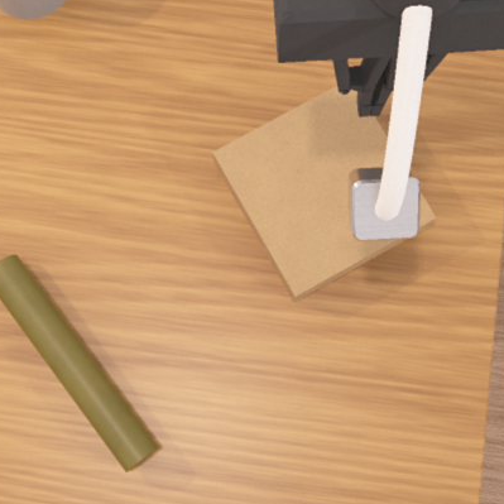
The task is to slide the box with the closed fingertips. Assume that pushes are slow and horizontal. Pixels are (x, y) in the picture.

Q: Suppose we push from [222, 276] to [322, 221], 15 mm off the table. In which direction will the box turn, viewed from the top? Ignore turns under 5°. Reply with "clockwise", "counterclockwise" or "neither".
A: counterclockwise

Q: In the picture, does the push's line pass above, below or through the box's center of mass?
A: Below it

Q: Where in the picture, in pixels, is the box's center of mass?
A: [322, 190]

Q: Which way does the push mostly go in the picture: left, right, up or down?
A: right
